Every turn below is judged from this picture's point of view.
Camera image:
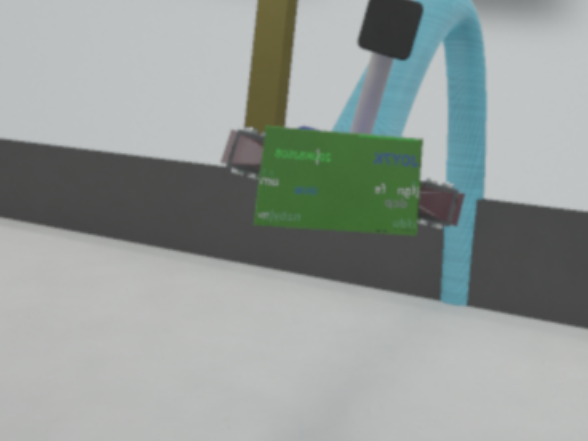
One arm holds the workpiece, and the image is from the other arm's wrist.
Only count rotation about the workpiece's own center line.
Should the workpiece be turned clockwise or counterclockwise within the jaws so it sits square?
clockwise
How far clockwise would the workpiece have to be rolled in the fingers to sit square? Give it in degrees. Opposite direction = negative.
11
